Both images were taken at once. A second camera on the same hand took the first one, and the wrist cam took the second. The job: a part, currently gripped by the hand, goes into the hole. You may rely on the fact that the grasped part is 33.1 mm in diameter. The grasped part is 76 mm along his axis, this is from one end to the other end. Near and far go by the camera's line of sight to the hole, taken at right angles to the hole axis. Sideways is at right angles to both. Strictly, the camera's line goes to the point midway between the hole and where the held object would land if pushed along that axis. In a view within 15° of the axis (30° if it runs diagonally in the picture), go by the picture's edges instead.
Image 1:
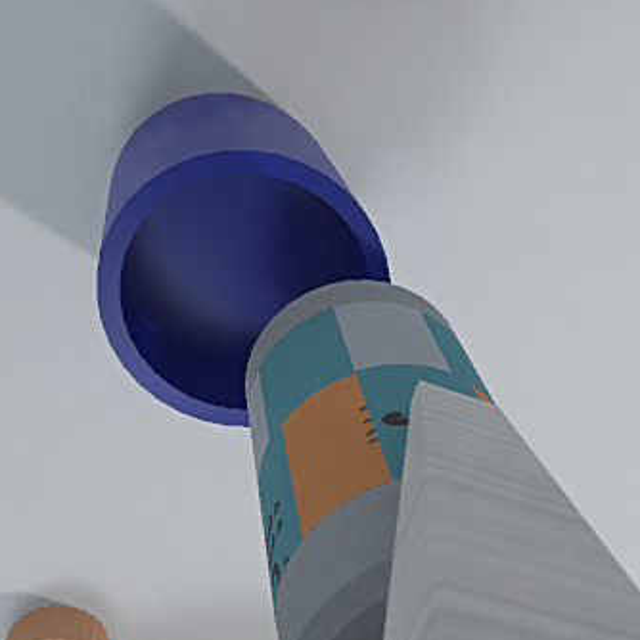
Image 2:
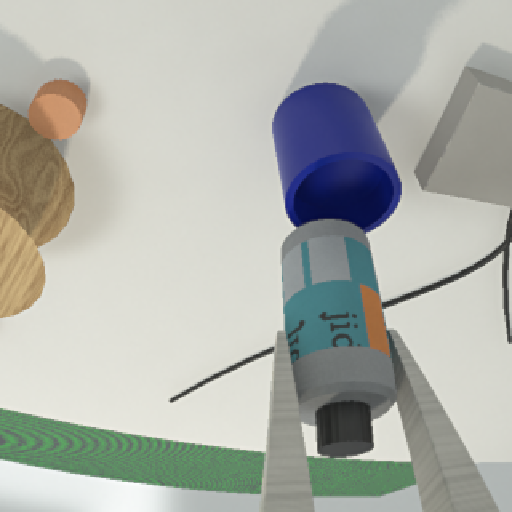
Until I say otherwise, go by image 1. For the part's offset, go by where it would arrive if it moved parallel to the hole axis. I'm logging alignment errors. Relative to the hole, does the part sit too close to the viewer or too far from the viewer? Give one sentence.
It sits too far from the viewer.
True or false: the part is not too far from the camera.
False
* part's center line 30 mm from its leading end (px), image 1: (392, 488)
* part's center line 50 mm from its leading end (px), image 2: (339, 369)
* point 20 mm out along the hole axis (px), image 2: (355, 241)
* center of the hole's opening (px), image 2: (344, 199)
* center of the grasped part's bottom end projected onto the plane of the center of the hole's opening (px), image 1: (347, 357)
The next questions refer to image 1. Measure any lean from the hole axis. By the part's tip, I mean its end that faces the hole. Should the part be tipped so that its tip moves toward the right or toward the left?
Its tip should move toward the left.
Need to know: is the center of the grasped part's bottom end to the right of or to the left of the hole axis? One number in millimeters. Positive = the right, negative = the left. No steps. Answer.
+11
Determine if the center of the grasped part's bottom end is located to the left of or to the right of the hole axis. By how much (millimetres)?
right, 11 mm
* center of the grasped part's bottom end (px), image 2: (324, 247)
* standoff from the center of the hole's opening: 8 mm
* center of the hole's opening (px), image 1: (250, 299)
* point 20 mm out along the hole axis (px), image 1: (263, 353)
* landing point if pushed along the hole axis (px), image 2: (321, 232)
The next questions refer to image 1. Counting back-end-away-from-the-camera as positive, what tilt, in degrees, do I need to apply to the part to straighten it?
-2 degrees
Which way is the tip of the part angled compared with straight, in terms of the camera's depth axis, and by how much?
Toward the camera, 2°
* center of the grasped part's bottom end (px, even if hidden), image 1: (355, 378)
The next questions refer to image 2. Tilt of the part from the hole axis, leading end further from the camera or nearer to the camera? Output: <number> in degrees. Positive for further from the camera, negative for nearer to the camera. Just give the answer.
+1
